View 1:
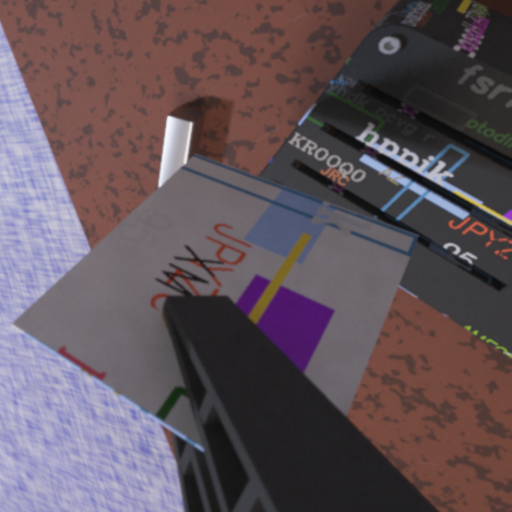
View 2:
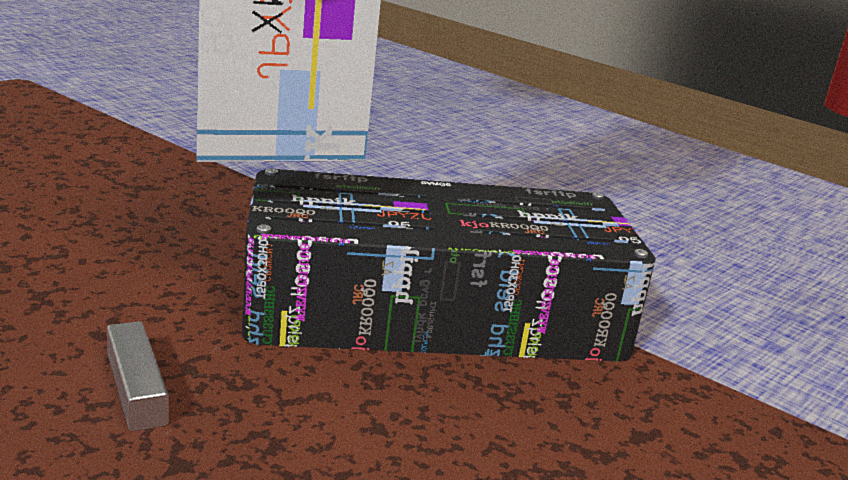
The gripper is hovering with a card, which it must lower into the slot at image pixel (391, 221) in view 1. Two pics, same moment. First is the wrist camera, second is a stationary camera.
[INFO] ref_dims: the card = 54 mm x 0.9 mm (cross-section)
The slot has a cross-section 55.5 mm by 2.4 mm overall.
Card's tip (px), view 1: (295, 191)
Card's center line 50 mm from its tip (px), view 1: (219, 294)
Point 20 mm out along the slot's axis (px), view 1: (372, 259)
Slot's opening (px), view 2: (351, 222)
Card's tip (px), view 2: (283, 161)
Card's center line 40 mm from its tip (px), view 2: (291, 34)
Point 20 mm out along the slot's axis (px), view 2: (356, 165)
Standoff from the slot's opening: 18.1 mm
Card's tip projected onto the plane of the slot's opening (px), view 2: (280, 213)
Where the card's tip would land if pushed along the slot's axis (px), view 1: (317, 162)
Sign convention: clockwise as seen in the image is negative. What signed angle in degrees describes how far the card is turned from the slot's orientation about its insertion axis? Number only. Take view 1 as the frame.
15
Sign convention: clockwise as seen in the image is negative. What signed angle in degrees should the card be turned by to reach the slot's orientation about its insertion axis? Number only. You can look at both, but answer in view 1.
-15
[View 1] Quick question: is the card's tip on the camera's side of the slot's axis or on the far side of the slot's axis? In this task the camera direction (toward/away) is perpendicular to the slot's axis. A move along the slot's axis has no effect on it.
Camera's side
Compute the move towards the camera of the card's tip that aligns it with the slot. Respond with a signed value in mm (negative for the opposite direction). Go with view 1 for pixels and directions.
-7.5
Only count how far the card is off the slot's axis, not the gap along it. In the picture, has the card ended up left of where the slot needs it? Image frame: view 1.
Yes
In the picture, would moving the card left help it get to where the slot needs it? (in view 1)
No
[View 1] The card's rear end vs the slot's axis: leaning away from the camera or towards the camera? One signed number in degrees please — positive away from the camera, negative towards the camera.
-1
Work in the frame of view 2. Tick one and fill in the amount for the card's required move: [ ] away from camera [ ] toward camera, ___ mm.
Toward camera, 3.0 mm
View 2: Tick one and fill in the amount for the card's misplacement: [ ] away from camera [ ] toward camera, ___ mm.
Away from camera, 3.0 mm
